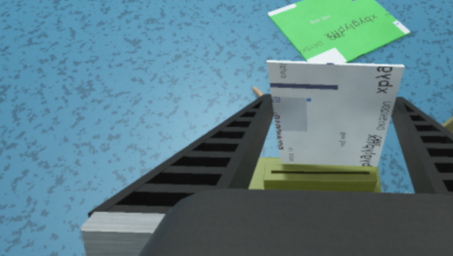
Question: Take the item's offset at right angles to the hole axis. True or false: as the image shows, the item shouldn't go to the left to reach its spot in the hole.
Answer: False
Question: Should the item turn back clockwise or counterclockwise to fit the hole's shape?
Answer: counterclockwise
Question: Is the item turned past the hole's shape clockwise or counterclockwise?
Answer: clockwise
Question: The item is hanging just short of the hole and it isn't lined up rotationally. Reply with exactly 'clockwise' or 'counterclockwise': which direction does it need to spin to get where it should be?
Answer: counterclockwise
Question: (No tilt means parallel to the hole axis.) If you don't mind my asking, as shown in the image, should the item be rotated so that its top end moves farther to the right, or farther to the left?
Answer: Its top end should move 4° farther to the right.
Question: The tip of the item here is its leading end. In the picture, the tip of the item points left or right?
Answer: right
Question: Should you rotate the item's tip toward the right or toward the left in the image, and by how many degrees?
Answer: Toward the left, 4°
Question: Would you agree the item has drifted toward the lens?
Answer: No
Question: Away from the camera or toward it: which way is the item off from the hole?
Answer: away
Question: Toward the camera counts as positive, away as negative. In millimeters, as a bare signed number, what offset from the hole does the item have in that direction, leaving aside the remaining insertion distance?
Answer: -5
